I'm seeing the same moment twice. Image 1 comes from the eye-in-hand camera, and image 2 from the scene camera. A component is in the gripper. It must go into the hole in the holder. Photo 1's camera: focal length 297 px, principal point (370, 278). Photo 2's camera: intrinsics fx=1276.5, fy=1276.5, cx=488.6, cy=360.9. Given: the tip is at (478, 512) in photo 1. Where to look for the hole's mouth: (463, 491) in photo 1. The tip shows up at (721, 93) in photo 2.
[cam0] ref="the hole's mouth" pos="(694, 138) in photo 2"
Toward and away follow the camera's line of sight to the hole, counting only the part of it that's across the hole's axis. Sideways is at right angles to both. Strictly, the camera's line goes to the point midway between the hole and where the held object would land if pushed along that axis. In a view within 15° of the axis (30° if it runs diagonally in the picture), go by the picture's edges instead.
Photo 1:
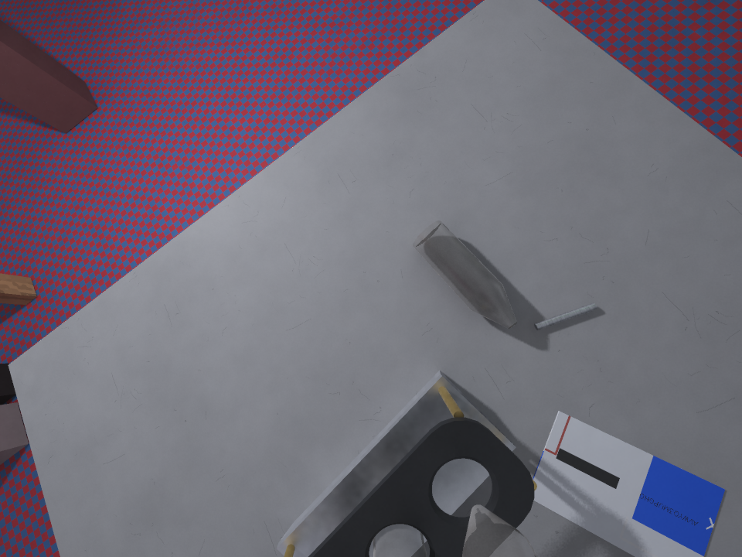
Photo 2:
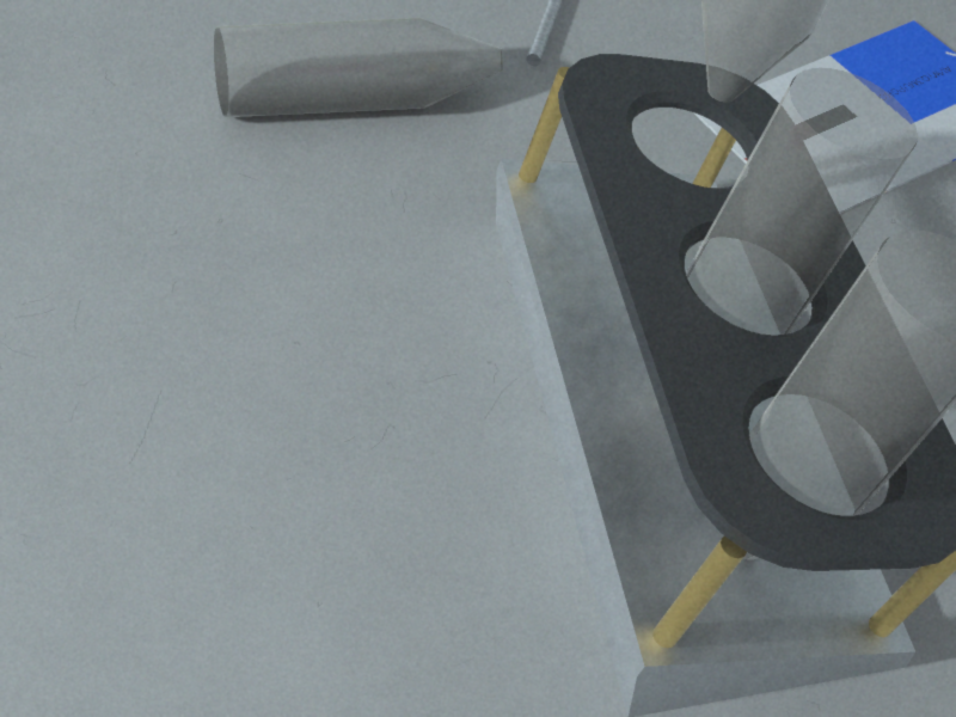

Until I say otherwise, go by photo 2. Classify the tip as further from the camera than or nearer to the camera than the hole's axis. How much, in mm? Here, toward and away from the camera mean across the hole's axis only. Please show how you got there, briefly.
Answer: Photo 2: tip at (721, 93), hole at (694, 138)
Photo 1: tip at (478, 512), hole at (463, 491)
Let g be the gap along the axis, d the offset away from photo 2's camera, and s the offset to the right in photo 2
s ≈ 0.8 mm
In photo 2 it looks 11.5 mm out along the axis: 0.83 g + 0.56 d = 11.5
In photo 1 it looks 2.4 mm across the axis (right is positive): 0.98 d - 0.19 s = 2.4
Solving: g = 12.1 mm, d = 2.6 mm
=> Further, 2.6 mm

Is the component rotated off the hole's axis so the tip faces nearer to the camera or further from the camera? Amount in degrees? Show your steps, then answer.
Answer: If it were straight, the component would be seen about 58° from end-on
It's seen about 56° from end-on
Its back end leans 58 - 56 = 2° nearer to the camera, so its tip points further from the camera
=> Further, 2°

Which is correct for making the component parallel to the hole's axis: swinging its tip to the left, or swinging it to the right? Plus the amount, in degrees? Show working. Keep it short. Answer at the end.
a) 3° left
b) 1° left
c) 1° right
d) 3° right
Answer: Tip at (721, 93)
20 mm back along its center line: (753, 19)
If it were straight, that would be at (758, 19)
The difference has a component of 4.9 px to the left
At about 4.68 px/mm, that's 4.9 / 4.68 = 1.0 mm
Its back end leans asin(1.0 / 20) = 3° that way, so its tip points to the right
=> a
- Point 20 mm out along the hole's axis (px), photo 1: (478, 526)
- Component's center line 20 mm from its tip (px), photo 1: (495, 552)
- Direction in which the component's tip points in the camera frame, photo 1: [0.05, 0.04, 1.00]
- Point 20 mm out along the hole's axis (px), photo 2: (729, 69)
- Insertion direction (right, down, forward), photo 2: [-0.27, 0.64, 0.72]
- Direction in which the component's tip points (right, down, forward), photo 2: [-0.20, 0.63, 0.75]
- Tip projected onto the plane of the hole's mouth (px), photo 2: (700, 134)
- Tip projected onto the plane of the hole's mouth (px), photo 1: (469, 492)

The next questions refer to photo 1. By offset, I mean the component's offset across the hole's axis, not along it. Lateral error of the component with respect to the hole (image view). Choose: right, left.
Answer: Right
